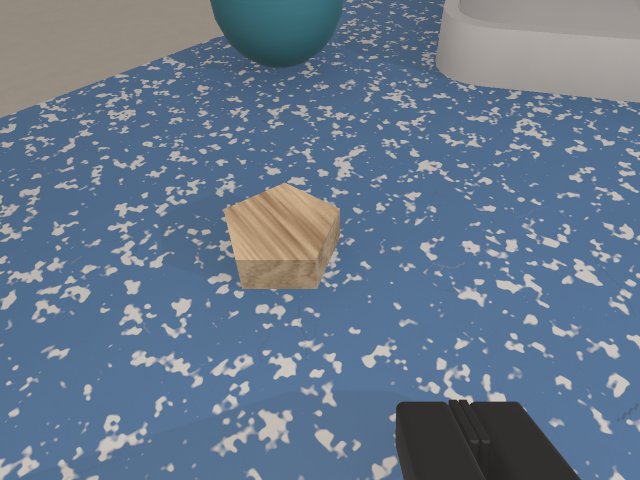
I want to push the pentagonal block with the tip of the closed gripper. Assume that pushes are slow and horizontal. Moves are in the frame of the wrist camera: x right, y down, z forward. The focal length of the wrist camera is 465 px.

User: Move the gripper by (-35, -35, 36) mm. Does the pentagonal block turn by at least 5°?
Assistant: No.

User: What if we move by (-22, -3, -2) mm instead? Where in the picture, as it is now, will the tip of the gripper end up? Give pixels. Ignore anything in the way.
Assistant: (354, 411)

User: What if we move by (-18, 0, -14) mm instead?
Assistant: (381, 454)

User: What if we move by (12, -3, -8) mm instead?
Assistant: (529, 424)
